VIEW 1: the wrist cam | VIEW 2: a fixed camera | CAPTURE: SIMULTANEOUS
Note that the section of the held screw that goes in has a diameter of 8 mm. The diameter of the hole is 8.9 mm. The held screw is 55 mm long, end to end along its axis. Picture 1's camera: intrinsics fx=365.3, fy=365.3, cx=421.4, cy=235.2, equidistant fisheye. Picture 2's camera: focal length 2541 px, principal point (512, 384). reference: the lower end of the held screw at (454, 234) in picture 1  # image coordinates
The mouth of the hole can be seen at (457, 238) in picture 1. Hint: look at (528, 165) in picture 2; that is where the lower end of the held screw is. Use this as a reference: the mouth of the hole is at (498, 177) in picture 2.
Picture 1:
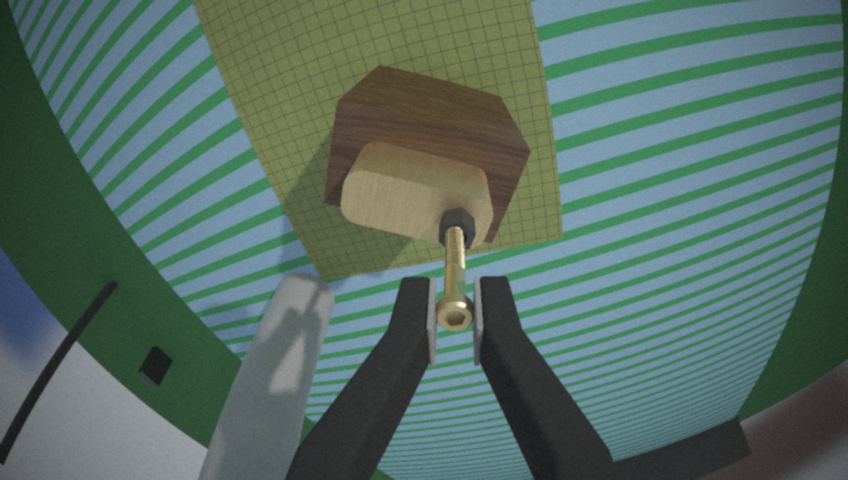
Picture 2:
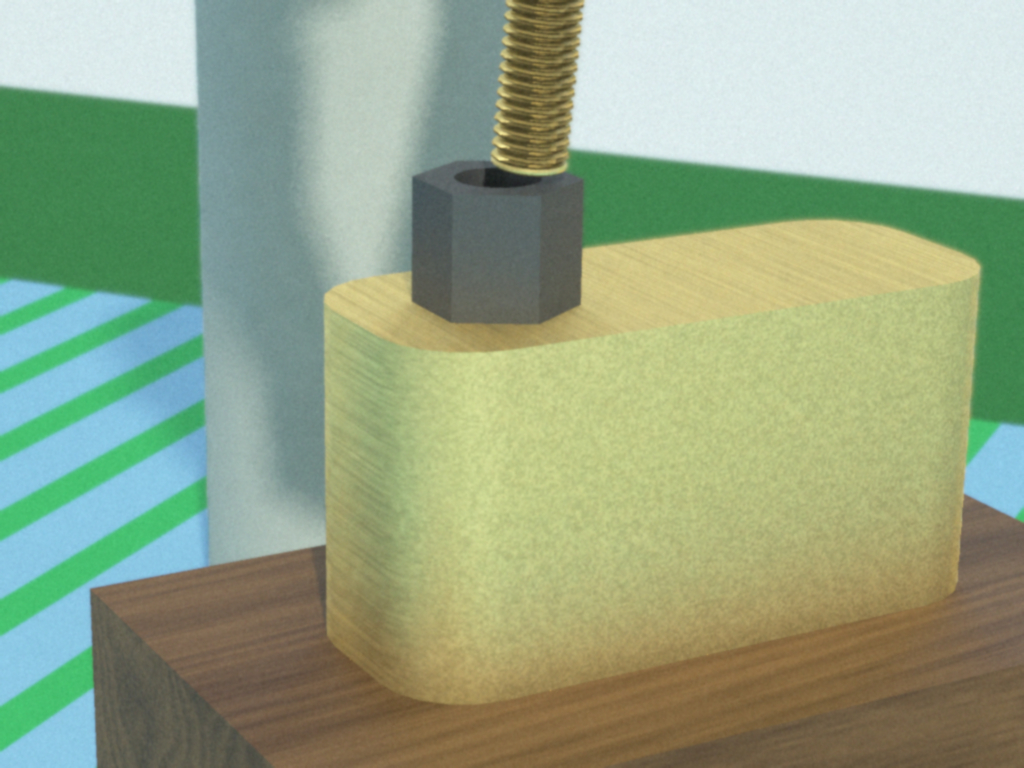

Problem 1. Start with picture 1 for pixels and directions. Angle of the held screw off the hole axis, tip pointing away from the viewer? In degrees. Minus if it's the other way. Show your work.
If it were straight, the held screw would be seen about 35° from end-on
It's seen about 29° from end-on
Its tail end leans 35 - 29 = 6° toward the viewer, so its tip points away from the viewer
=> 6
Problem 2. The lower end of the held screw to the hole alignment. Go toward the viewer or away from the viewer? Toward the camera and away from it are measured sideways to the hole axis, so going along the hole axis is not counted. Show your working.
Picture 1: tip at (454, 234), hole at (457, 238)
Picture 2: tip at (528, 165), hole at (498, 177)
Let g be the gap along the axis, d the offset away from picture 1's camera, and s the offset to the right in picture 1
s ≈ -1.0 mm
In picture 1 it looks -1.7 mm out along the axis: 0.58 g + 0.81 d = -1.7
In picture 2 it looks 1.3 mm out along the axis: 0.97 g + 0.16 d - 0.17 s = 1.3
Solving: g = 1.7 mm, d = -3.3 mm
=> Away
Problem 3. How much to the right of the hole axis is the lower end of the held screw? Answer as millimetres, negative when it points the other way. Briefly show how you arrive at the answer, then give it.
Tip at (454, 234), hole at (457, 238)
Gap along the axis ≈ 1.7 mm
Pushed straight in, it lands at (454, 232)
Its miss has a component of 2.3 px to the left
Scale that way ≈ 2.25 px/mm
Offset = 2.3 / 2.25 = 1.0 mm
=> -1.0
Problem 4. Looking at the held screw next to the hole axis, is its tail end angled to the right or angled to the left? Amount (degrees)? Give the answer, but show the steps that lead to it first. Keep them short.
Tip at (454, 234)
50 mm back along its center line: (454, 309)
If it were straight, that would be at (455, 320)
The difference has a component of 0.5 px to the left
At about 3.05 px/mm, that's 0.5 / 3.05 = 0.2 mm
Its tail end leans asin(0.2 / 50) = 0° that way
=> 0°
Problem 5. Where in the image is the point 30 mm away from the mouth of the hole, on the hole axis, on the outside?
(458, 283)
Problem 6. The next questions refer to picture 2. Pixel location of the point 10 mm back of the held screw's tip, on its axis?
(538, 68)
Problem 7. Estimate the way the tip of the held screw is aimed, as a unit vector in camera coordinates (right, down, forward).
[-0.09, 0.92, 0.37]
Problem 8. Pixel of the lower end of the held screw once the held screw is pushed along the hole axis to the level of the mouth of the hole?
(528, 181)
